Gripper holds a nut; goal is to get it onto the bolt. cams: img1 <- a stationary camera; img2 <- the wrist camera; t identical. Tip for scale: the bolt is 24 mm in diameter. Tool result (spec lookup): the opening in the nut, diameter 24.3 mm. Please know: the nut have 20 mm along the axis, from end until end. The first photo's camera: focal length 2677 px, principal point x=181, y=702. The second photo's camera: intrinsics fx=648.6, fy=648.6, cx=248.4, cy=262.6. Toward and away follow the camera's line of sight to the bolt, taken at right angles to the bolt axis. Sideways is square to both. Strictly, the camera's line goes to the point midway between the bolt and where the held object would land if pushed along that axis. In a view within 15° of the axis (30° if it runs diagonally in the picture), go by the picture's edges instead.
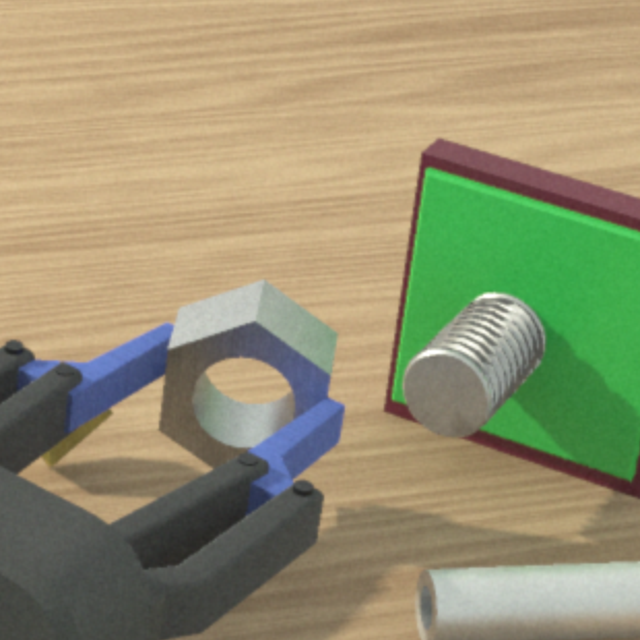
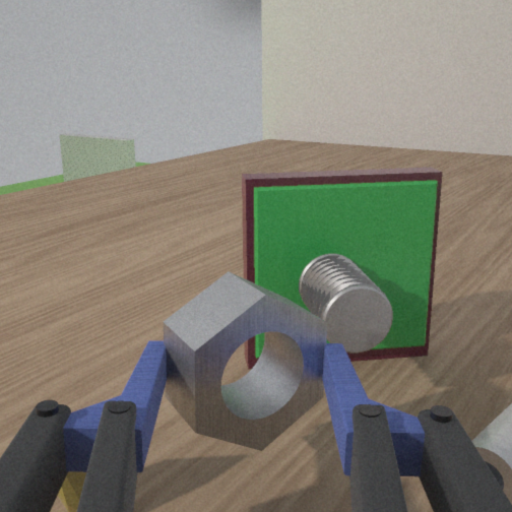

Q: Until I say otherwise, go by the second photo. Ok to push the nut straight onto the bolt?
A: Not yet. Tilt the nut's tail end 19° left and 10° towards the camera, pivoting on its leading end. Shift the nut 38.2 mm right and 21.1 mm away from the camera. Then push it straight on.
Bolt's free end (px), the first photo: x=445, y=395
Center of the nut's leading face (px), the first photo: x=253, y=360
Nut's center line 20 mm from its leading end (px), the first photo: x=243, y=402
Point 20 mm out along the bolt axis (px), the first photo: x=411, y=430
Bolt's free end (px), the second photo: x=358, y=320
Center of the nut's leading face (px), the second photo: x=227, y=345
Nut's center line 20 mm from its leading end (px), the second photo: x=262, y=375
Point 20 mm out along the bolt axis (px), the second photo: x=379, y=347
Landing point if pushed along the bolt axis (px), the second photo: x=221, y=321
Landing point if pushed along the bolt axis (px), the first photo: x=285, y=331

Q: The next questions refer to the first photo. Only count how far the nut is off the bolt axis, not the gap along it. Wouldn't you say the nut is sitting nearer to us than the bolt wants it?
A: No

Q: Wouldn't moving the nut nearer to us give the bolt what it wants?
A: Yes
